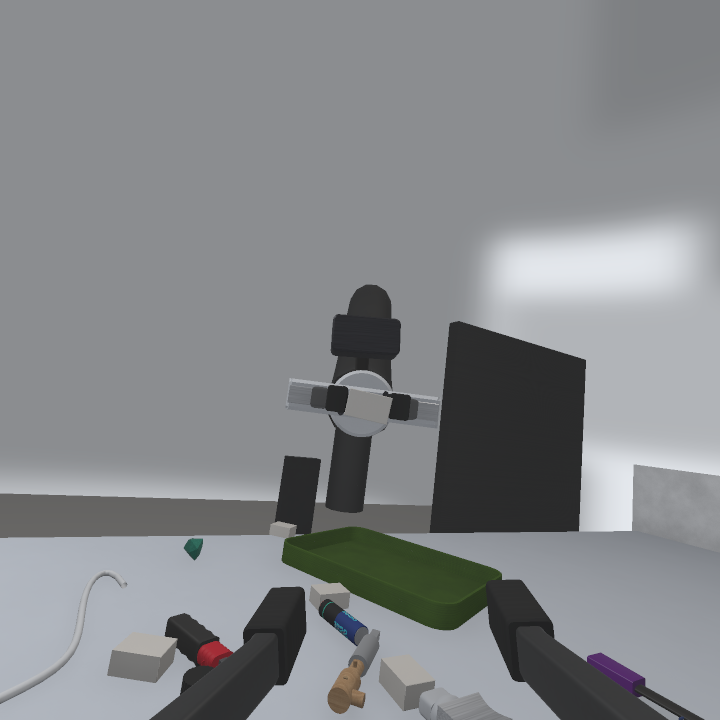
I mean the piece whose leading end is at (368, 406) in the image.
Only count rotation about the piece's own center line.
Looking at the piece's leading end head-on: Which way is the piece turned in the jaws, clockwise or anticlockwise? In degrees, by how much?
clockwise, 6 degrees
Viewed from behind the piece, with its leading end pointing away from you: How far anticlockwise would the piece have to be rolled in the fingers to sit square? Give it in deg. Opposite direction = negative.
-6
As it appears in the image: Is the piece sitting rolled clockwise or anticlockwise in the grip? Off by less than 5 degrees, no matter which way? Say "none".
clockwise
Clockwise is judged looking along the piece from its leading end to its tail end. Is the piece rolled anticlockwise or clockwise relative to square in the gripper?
clockwise
